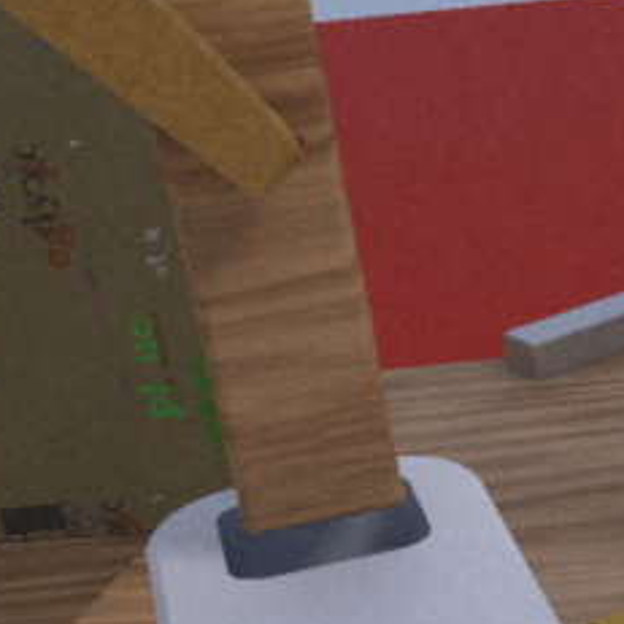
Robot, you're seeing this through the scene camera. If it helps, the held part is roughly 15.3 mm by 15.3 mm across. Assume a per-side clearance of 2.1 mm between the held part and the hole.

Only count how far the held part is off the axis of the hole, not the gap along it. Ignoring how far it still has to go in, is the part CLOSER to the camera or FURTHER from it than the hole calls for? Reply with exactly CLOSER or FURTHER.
FURTHER

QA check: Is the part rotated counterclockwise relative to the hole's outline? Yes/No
No
